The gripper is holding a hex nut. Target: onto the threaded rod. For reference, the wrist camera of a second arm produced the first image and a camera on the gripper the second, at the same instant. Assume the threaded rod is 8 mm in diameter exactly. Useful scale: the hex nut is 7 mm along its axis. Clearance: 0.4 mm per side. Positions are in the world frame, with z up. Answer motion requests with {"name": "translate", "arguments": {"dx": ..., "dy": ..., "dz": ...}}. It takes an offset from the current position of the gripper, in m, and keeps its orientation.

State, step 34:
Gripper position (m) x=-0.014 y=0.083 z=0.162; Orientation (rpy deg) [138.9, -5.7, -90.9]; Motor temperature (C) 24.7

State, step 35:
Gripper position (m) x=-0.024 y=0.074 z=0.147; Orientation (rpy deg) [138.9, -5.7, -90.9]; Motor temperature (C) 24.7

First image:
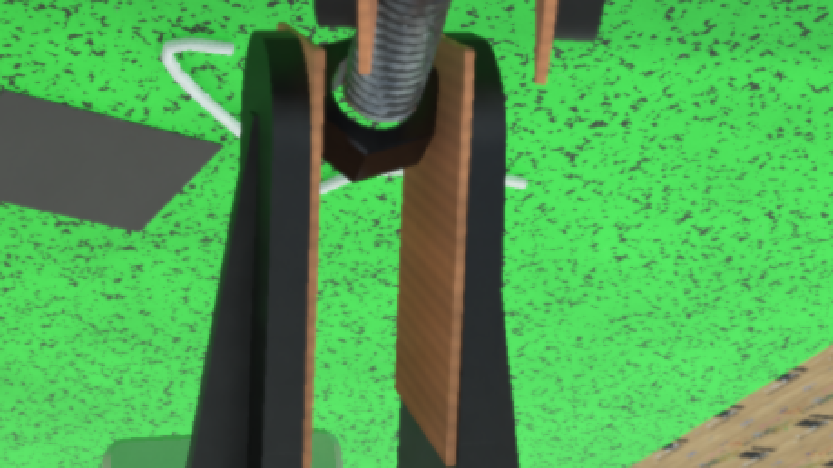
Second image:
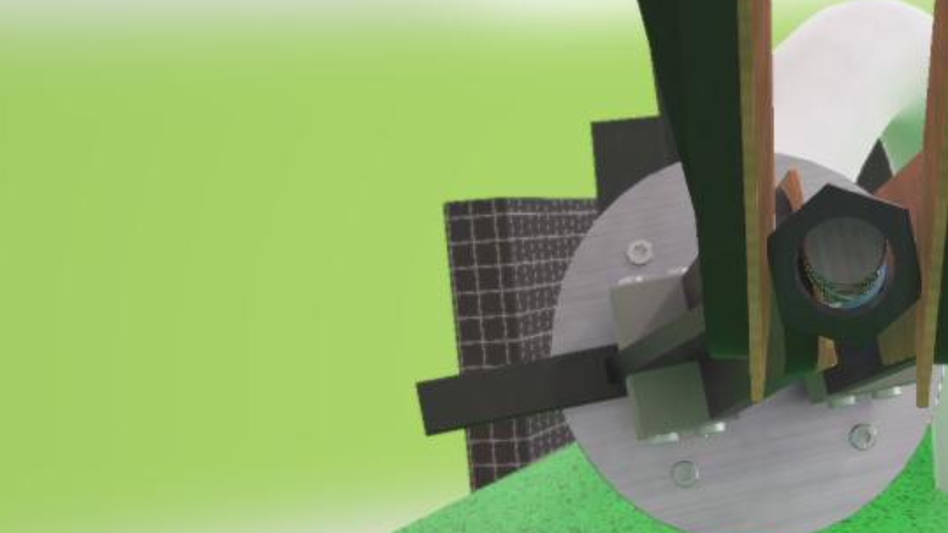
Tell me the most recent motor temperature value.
24.7 C
